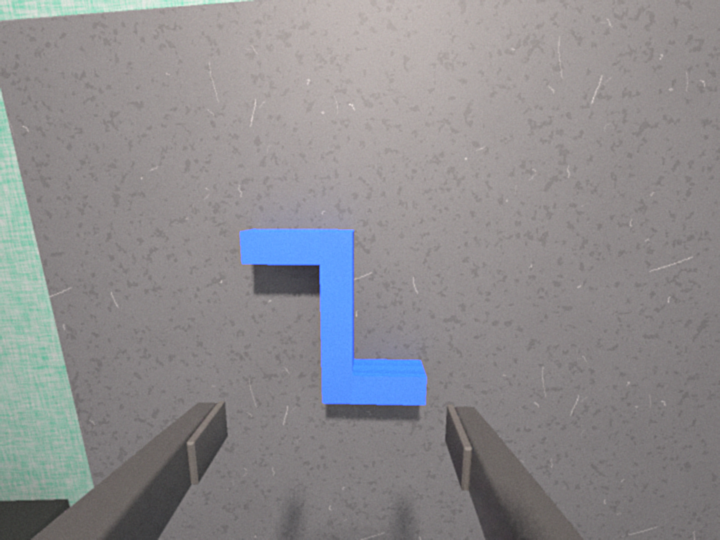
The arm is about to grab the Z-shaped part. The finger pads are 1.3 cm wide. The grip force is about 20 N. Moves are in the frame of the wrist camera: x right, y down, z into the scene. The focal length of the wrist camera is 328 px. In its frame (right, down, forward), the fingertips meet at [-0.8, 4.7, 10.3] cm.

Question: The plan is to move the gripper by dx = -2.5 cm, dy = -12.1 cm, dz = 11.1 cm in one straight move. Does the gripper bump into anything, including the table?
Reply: No.

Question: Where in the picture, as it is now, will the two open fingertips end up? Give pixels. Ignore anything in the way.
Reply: [257, 158] and [362, 157]

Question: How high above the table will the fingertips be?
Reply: 1.0 cm
